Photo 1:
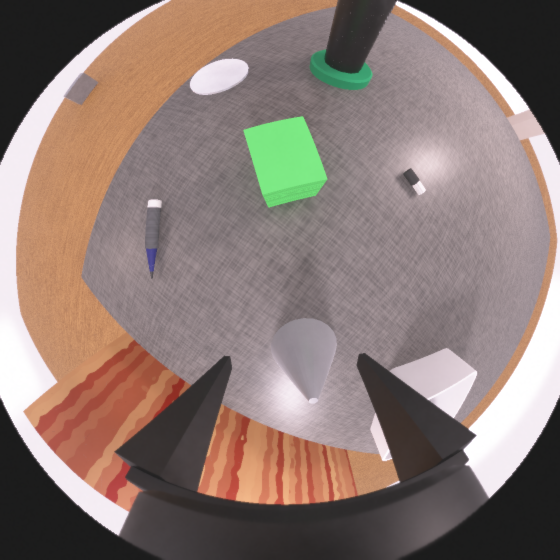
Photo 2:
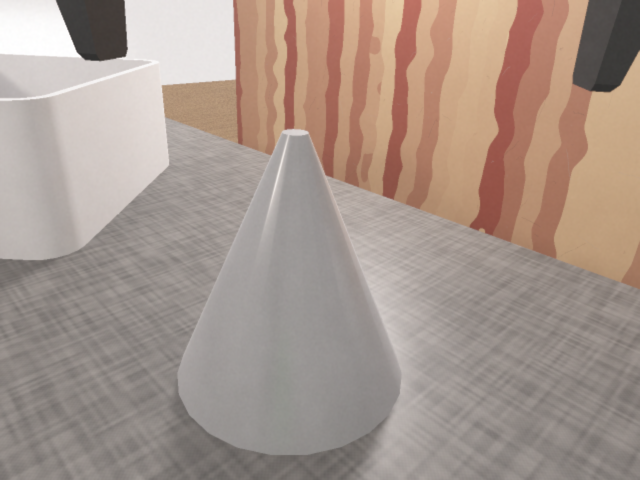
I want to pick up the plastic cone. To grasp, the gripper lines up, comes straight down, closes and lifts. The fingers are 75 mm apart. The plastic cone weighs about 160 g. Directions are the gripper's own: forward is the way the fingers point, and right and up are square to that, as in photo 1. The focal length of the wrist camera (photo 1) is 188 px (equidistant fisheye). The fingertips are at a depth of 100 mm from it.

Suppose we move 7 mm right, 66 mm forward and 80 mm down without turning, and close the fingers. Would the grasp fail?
Yes.

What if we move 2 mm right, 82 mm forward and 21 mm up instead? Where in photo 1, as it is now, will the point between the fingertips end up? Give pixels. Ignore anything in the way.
[293, 290]

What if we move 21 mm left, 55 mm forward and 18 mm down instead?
[267, 342]
